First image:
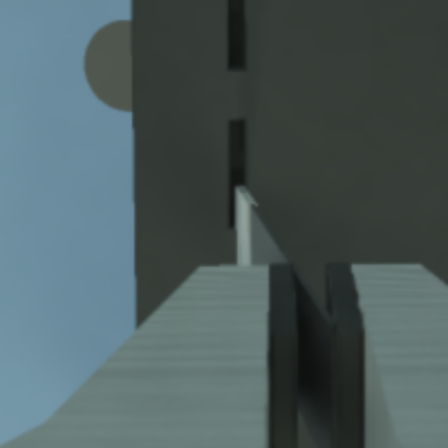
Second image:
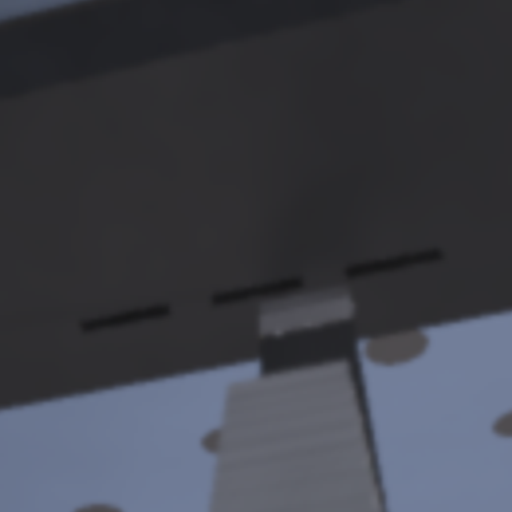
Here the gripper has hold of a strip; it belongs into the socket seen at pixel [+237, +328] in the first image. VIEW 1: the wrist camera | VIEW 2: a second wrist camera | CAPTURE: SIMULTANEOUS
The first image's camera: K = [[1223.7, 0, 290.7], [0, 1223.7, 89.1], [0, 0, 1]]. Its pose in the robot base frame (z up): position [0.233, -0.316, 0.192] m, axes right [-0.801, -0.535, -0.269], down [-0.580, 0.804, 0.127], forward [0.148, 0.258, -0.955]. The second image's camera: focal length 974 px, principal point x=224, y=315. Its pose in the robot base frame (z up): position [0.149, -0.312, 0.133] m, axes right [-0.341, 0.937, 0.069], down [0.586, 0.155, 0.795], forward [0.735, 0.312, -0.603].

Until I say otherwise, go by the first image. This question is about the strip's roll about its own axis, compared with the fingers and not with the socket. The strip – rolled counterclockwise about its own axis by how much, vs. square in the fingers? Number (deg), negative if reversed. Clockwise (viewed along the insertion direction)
0
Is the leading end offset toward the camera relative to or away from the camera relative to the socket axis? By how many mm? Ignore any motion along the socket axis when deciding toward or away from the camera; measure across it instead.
toward, 14 mm
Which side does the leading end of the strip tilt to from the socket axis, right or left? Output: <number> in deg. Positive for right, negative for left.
-10
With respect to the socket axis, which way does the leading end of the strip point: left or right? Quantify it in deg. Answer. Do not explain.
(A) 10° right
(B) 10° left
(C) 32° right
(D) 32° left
B
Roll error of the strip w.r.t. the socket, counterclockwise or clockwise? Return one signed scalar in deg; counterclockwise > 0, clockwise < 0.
+1
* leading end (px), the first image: x=240, y=237
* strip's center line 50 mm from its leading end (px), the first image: x=319, y=376
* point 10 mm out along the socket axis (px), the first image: x=235, y=354
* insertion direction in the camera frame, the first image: [-0.01, -0.13, 0.99]
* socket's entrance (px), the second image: x=392, y=264
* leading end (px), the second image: x=304, y=297
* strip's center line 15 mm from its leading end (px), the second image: x=307, y=346
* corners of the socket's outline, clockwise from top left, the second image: x=344, y=268, x=439, y=249, x=441, y=260, x=346, y=279
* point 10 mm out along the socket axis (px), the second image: x=402, y=303
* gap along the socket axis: 5 mm
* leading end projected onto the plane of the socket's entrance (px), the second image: x=302, y=279
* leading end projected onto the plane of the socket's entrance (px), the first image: x=241, y=228
